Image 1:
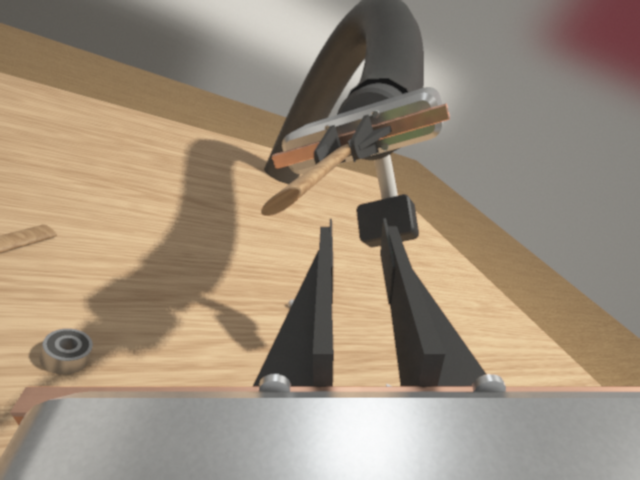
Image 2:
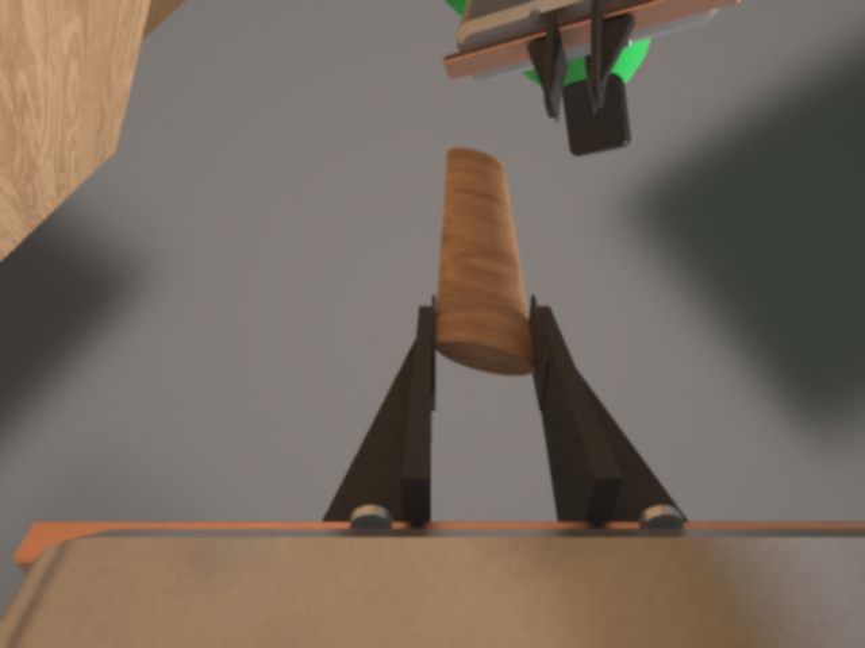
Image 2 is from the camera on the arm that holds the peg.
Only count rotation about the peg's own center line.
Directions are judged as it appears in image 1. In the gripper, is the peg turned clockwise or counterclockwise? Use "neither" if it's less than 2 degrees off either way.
Counterclockwise
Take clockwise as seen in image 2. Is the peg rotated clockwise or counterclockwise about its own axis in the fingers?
Clockwise
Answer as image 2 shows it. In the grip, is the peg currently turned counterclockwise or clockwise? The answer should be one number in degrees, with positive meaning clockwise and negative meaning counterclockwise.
16
